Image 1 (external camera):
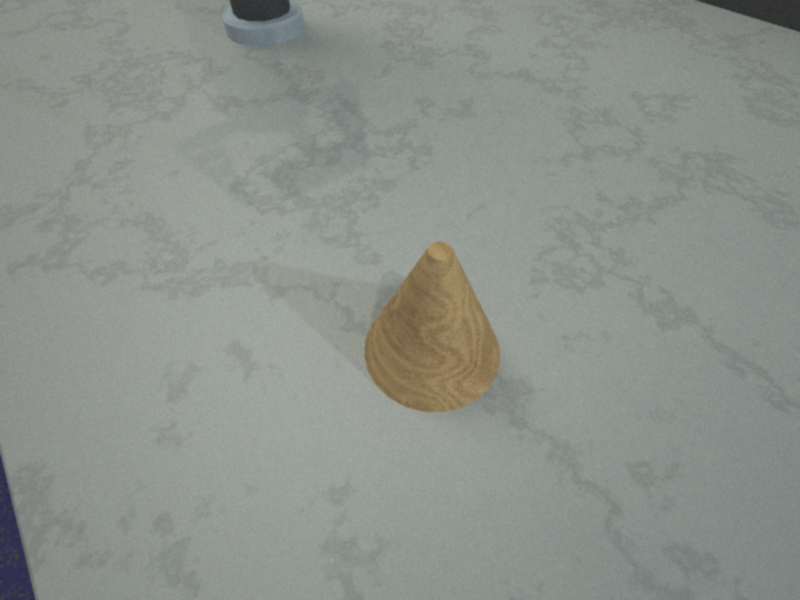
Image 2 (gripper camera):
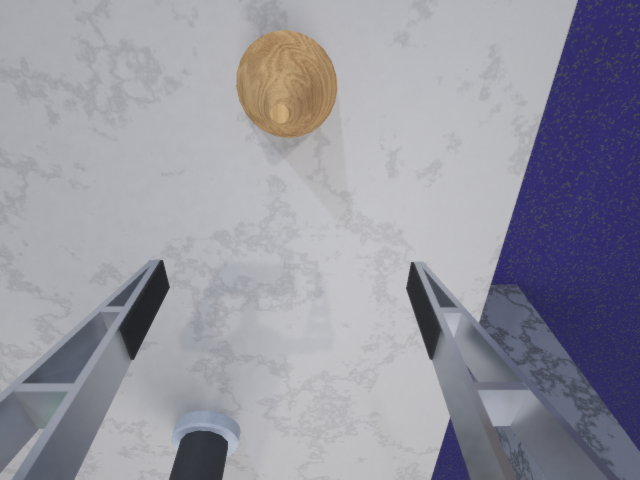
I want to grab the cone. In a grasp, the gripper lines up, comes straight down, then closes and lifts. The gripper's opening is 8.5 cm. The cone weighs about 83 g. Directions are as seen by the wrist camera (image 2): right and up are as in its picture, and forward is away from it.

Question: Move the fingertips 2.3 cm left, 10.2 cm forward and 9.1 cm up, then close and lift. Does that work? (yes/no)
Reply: yes

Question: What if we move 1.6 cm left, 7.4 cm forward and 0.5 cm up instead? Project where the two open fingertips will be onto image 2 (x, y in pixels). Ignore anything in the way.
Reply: [194, 252] and [348, 253]

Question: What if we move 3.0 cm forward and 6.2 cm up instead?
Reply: [195, 124] and [391, 127]

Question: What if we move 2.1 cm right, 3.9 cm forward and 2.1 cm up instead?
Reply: [247, 219] and [433, 221]
